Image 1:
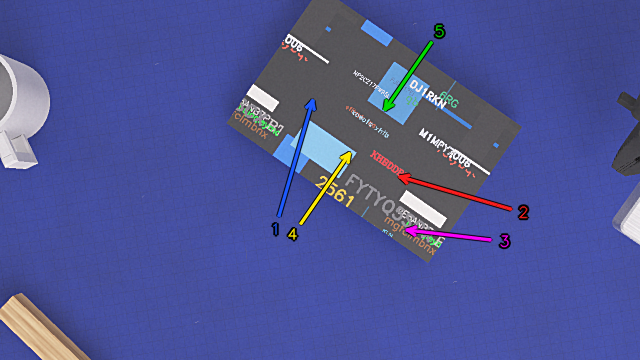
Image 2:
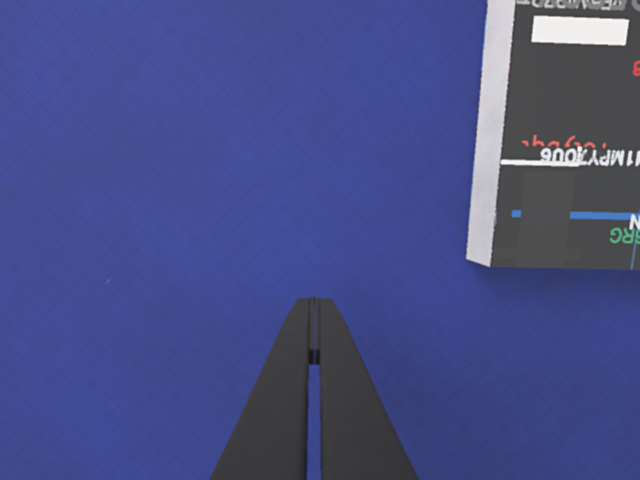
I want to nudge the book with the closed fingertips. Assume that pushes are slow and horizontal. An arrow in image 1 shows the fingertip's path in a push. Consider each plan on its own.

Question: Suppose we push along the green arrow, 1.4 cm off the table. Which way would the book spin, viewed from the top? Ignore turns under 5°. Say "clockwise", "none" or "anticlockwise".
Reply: none

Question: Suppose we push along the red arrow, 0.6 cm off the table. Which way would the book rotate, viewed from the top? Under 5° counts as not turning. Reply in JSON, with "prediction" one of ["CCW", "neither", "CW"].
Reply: {"prediction": "CW"}

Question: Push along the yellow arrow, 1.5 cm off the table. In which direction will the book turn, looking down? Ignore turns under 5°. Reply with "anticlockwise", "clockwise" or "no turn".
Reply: no turn
